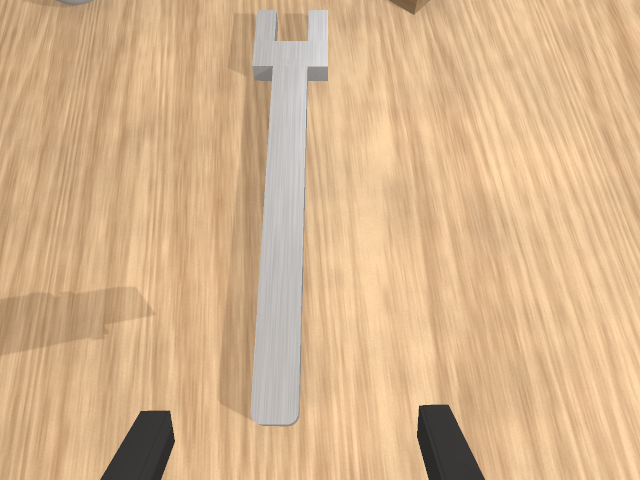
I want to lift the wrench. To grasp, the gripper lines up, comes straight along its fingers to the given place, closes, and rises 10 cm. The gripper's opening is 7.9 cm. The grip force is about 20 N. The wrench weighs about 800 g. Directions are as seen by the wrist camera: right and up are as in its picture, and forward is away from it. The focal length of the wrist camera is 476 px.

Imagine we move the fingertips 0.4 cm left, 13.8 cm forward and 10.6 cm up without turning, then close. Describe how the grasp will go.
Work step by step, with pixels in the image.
Open fingertips: [235, 165] and [364, 162]
Their height above the table: 1.2 cm
Way in: clear.
The fingers overlap it by 0.8 cm from their tips.
Width at the pads: 2.3 cm
Once gripped, the pads press on it head-on.
Weight: about 800 g
Center of mass: [286, 163]
The pads can hold that.
Answer: It's held firmly, and lifts cleanly.

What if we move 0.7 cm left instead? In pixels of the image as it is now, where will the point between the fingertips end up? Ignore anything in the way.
[272, 423]

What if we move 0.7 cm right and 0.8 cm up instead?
[317, 397]

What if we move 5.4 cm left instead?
[127, 423]

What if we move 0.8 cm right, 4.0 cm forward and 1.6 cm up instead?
[320, 345]

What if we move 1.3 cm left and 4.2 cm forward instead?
[269, 384]

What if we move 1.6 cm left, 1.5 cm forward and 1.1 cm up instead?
[253, 375]

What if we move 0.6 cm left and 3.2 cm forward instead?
[284, 391]
